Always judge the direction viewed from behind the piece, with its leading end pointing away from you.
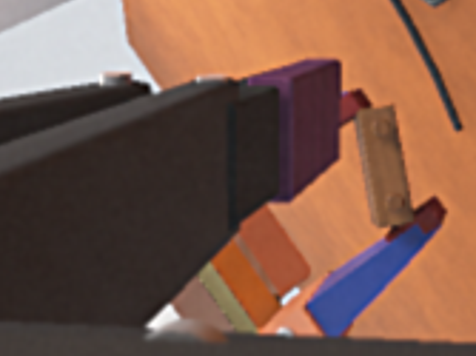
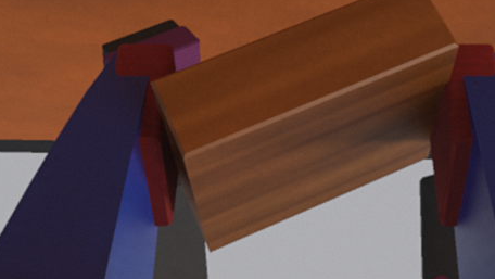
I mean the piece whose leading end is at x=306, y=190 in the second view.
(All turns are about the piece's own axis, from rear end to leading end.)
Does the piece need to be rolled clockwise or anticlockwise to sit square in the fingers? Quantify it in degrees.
clockwise, 25°
